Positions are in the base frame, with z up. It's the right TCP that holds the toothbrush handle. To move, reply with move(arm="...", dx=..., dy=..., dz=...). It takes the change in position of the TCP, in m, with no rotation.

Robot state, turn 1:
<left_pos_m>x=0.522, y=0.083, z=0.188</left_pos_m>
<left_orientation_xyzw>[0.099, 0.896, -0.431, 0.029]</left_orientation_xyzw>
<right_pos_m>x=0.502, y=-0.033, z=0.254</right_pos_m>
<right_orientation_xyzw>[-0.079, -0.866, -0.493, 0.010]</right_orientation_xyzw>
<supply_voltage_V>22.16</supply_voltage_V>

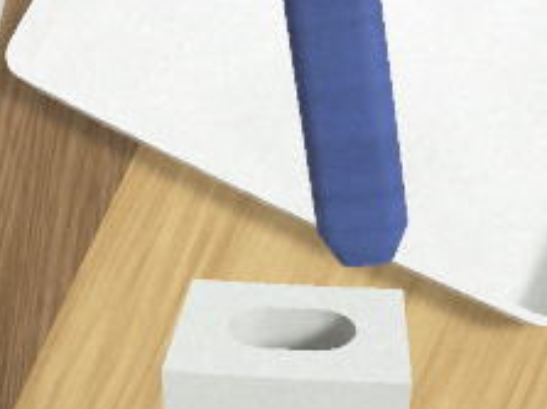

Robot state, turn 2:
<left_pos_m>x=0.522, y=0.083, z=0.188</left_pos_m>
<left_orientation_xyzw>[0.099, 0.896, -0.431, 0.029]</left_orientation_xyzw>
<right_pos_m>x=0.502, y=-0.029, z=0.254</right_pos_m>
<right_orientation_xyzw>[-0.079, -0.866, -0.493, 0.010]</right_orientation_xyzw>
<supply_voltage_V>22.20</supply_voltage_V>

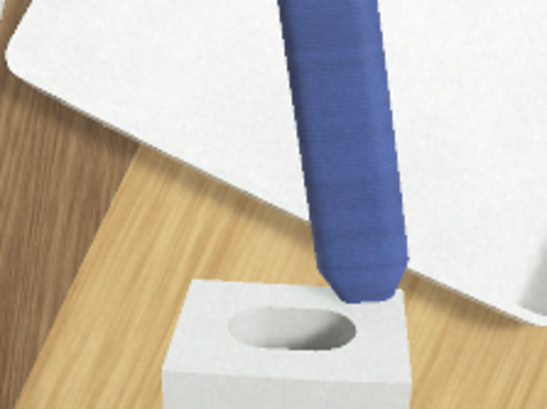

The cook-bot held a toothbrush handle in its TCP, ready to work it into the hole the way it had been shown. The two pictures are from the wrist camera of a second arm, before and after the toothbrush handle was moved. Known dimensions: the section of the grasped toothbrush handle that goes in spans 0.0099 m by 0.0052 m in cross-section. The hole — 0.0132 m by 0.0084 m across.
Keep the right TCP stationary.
move(arm="right", dx=0.000, dy=0.000, dz=0.000)

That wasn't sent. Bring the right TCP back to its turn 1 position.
move(arm="right", dx=0.000, dy=-0.004, dz=0.000)
